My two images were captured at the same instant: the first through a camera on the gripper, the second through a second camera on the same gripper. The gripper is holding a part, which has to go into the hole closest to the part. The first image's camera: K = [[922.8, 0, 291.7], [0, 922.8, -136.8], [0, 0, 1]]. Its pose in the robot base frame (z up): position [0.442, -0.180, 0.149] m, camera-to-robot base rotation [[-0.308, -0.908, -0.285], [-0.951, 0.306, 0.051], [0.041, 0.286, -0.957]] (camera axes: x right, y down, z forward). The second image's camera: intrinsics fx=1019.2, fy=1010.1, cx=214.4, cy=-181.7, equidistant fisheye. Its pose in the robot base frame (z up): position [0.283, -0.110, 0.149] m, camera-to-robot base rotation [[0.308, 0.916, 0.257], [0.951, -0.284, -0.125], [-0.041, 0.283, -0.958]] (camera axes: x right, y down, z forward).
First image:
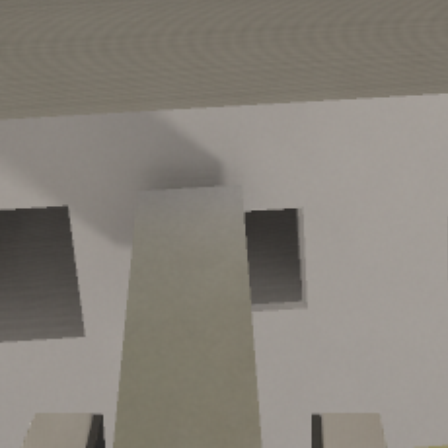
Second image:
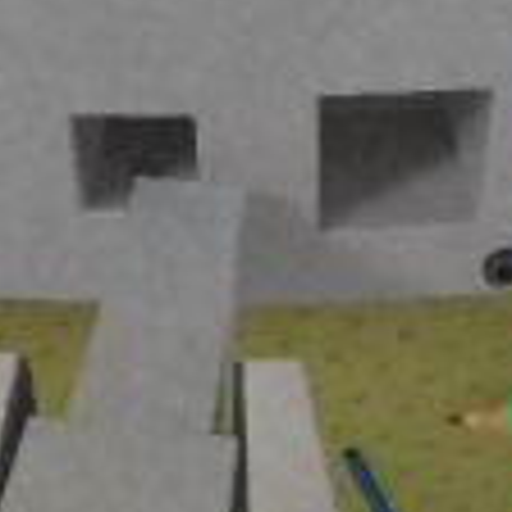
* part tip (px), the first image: [191, 231]
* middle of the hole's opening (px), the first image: [244, 262]
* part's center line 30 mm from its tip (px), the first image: [190, 419]
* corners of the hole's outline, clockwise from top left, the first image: [183, 218], [298, 211], [302, 304], [192, 311]
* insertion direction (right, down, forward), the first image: [-0.04, -0.29, 0.96]
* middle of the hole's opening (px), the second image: [137, 168]
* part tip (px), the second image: [190, 221]
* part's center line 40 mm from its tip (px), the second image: [144, 451]
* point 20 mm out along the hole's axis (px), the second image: [118, 266]
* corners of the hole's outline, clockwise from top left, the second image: [70, 118], [194, 118], [200, 214], [83, 213]
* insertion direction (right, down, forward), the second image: [0.04, -0.28, 0.96]
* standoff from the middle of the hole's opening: 2 mm
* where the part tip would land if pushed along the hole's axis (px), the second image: [191, 211]
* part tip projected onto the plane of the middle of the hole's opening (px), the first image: [192, 220]

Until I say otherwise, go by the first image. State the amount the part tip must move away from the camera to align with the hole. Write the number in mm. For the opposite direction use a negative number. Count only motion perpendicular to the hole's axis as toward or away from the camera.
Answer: 7

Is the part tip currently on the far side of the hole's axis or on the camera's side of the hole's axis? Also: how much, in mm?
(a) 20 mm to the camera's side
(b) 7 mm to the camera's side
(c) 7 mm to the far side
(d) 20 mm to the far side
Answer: b

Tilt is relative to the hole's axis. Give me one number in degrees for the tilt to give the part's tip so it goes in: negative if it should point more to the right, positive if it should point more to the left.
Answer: -3°

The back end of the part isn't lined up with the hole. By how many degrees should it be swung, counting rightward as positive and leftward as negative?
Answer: -3°

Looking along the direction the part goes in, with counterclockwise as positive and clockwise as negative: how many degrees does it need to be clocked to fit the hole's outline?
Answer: 2°

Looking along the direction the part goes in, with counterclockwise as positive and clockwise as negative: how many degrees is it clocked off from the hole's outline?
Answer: -2°

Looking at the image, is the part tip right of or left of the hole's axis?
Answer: left
